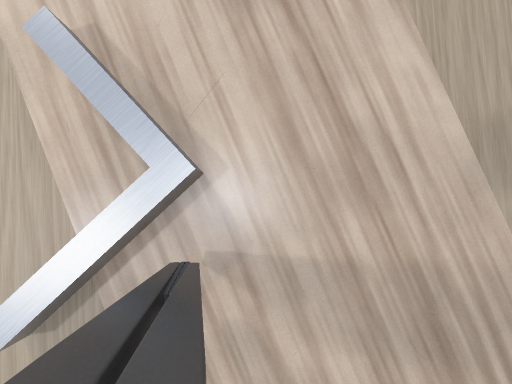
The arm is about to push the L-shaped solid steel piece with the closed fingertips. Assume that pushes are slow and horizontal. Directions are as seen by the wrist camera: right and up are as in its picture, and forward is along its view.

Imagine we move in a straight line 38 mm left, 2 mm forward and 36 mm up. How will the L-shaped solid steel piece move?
It slides along with almost no turn.

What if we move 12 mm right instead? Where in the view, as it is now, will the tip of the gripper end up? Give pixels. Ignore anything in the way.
(212, 267)

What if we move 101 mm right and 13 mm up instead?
(406, 239)

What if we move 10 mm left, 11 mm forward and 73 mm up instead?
(172, 114)
